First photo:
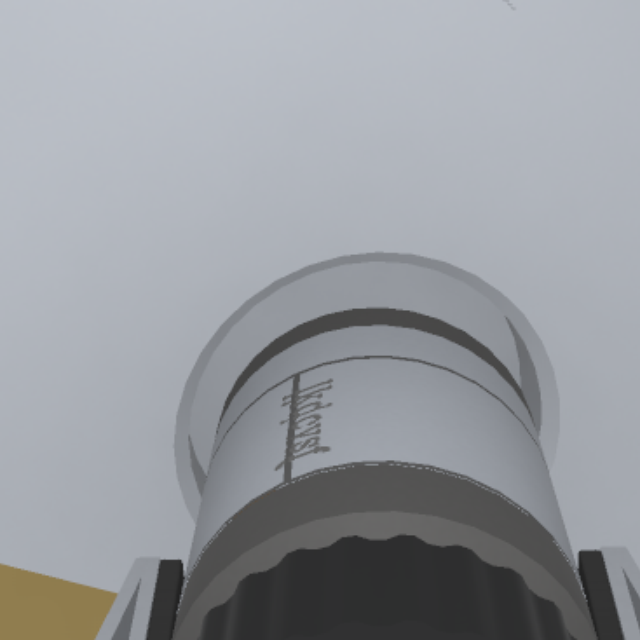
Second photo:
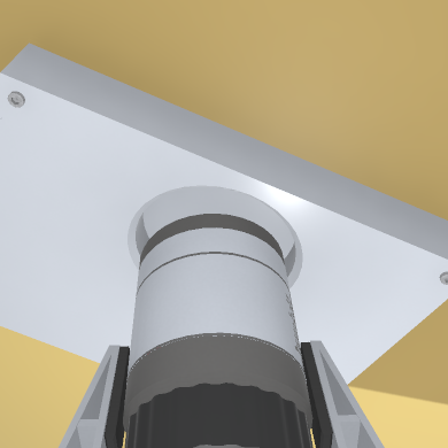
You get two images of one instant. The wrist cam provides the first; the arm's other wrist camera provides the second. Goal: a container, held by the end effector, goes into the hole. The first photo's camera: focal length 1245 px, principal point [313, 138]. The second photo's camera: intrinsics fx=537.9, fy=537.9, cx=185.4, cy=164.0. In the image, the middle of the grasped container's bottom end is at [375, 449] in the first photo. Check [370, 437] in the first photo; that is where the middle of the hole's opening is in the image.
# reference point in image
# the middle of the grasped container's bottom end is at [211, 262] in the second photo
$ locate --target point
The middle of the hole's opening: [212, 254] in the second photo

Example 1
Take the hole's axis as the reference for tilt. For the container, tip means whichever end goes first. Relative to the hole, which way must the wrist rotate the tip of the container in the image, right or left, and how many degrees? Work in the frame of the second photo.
Right, 9.3 degrees
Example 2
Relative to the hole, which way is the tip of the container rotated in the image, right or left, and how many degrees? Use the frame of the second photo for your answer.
Left, 9.3 degrees
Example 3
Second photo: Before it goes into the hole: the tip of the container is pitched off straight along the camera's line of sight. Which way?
Away from the lens
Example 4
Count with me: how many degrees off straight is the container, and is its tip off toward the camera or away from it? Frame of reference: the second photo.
1.5 degrees, away from the camera.
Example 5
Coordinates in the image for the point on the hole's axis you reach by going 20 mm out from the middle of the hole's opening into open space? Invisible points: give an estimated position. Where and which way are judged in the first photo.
[400, 517]
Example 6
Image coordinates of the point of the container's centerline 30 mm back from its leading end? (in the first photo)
[380, 587]
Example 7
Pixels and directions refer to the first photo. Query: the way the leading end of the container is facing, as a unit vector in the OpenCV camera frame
[0.03, -0.26, 0.96]
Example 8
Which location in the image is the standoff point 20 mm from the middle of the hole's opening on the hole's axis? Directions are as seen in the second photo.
[202, 307]
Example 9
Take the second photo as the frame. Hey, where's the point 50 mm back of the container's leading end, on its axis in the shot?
[217, 430]
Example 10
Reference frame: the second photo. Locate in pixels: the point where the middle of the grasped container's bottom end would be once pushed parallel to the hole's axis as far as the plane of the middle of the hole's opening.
[212, 254]
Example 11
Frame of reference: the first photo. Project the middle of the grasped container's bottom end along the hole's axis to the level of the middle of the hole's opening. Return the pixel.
[370, 437]
